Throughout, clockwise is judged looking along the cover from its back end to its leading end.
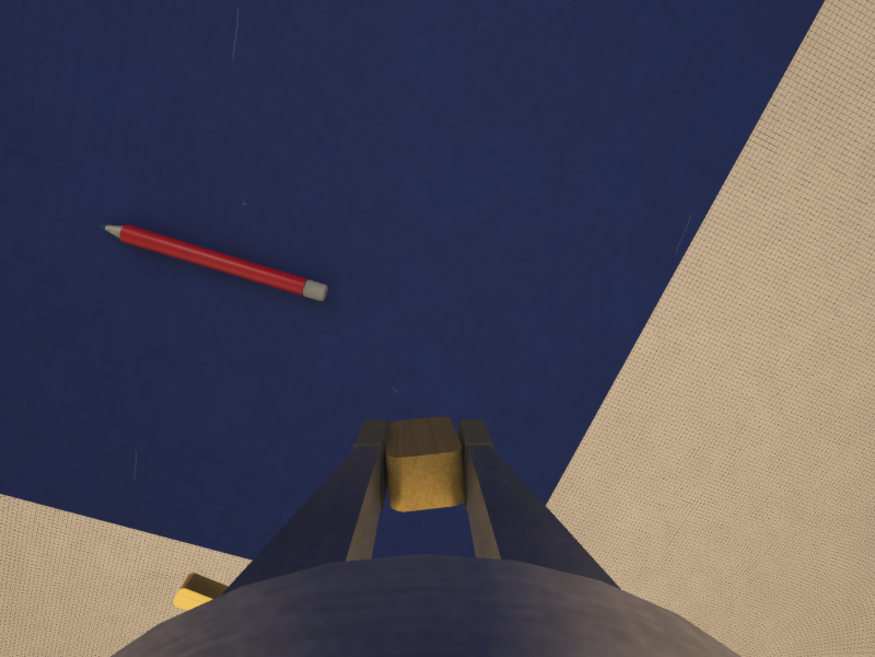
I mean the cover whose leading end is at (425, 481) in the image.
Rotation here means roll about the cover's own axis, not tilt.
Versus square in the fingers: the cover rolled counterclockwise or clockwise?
Counterclockwise
